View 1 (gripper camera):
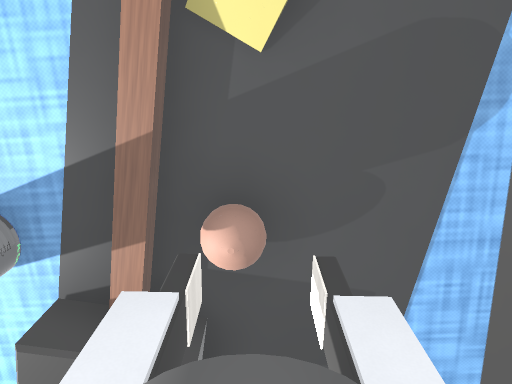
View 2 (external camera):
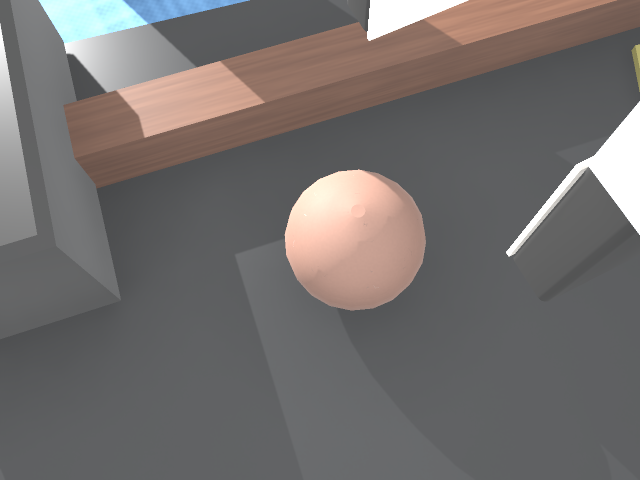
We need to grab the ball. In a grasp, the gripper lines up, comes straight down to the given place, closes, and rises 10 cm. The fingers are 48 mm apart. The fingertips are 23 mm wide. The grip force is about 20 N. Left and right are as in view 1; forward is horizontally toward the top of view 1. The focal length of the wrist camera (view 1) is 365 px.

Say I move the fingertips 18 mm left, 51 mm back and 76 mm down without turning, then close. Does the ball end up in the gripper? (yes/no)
no

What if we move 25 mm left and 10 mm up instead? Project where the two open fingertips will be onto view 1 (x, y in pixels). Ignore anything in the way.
(136, 288) and (253, 291)

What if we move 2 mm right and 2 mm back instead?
(205, 280) and (315, 282)

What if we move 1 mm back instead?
(201, 280) and (311, 282)

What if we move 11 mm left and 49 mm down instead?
(196, 233) and (280, 235)

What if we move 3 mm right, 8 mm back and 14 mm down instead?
(213, 277) and (314, 280)

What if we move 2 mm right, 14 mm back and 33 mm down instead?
(215, 269) and (305, 271)

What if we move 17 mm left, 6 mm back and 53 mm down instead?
(186, 239) and (269, 241)
